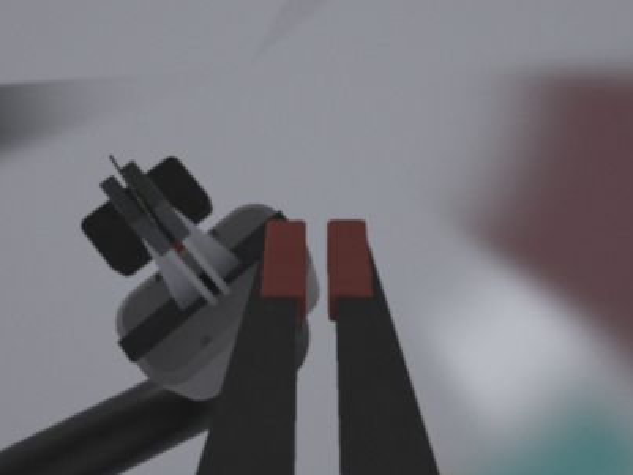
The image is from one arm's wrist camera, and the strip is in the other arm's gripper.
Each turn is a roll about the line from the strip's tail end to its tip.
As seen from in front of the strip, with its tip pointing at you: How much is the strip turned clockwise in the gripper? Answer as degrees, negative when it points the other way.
7
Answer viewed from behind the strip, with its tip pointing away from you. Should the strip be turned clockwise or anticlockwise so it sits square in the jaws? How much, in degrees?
7° clockwise
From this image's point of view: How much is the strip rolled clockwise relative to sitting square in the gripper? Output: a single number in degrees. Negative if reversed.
7
